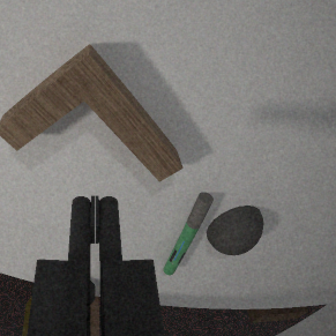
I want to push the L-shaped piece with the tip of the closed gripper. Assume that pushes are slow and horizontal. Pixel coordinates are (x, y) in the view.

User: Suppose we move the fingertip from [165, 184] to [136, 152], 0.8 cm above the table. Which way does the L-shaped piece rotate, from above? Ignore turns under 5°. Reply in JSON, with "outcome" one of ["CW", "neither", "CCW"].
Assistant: {"outcome": "neither"}
